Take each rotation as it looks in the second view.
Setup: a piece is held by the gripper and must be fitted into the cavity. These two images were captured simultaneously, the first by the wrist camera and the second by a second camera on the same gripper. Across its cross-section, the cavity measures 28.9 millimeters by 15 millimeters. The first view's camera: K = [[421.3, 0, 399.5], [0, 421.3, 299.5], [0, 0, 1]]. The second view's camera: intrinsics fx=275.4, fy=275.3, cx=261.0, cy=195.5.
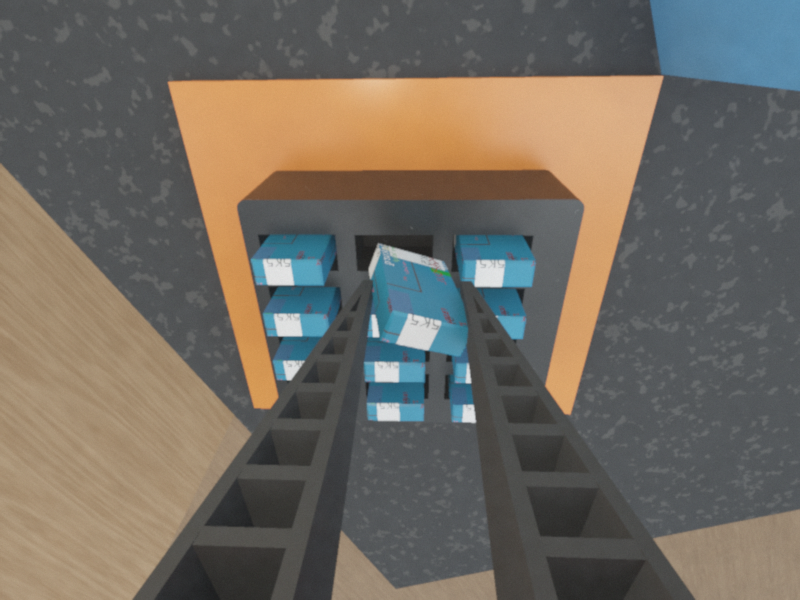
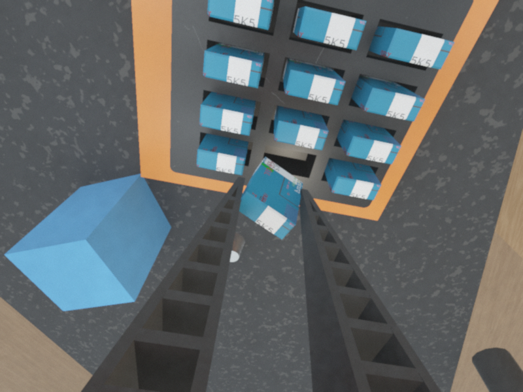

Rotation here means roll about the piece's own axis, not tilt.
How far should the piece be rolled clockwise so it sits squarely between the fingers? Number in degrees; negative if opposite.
-21

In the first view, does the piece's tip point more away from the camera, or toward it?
away

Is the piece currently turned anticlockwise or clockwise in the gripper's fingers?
clockwise
